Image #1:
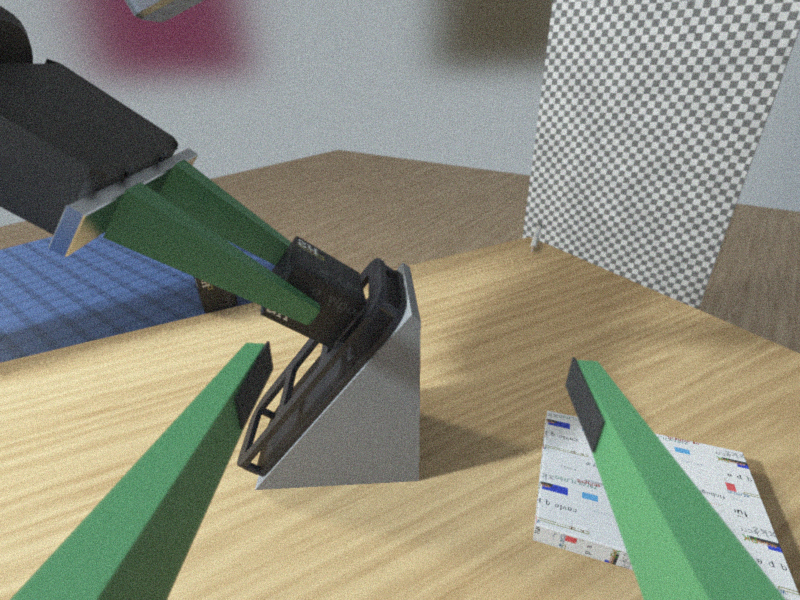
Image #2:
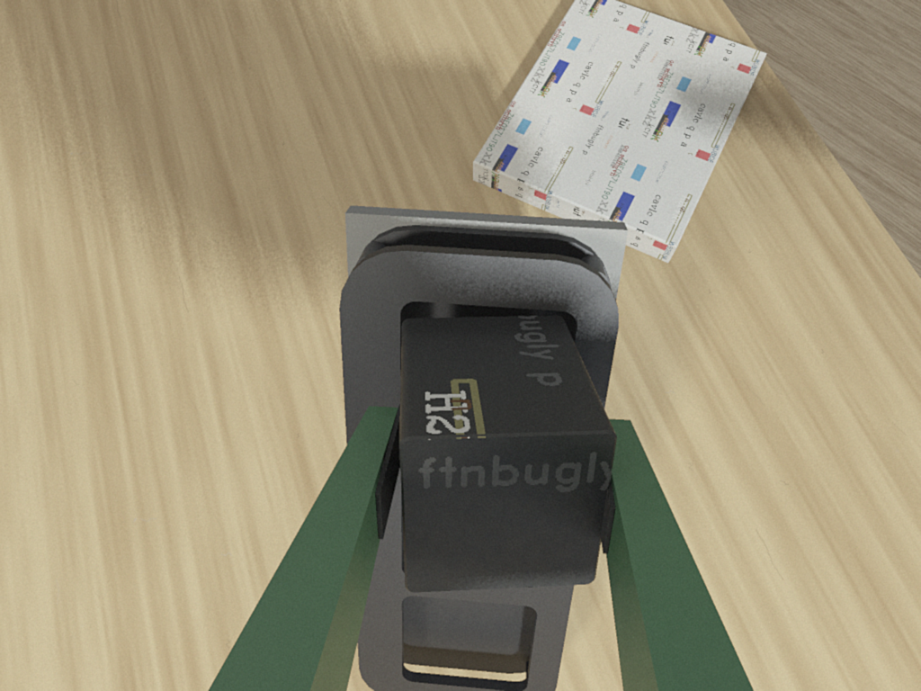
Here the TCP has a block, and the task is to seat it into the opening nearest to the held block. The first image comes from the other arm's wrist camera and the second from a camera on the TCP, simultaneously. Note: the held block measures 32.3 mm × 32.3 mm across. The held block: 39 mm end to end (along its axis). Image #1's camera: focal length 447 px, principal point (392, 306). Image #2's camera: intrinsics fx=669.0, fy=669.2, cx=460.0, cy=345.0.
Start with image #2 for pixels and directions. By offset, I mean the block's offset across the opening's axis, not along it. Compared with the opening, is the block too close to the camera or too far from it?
Too close

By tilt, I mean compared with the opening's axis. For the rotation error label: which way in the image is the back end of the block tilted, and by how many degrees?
Right, 8°

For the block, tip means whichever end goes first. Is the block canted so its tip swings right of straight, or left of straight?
Left

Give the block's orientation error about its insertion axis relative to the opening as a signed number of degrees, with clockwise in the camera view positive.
-2°

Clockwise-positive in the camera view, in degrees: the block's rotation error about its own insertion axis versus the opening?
-2°

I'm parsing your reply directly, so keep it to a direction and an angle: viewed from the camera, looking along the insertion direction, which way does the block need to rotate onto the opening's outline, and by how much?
clockwise 2°
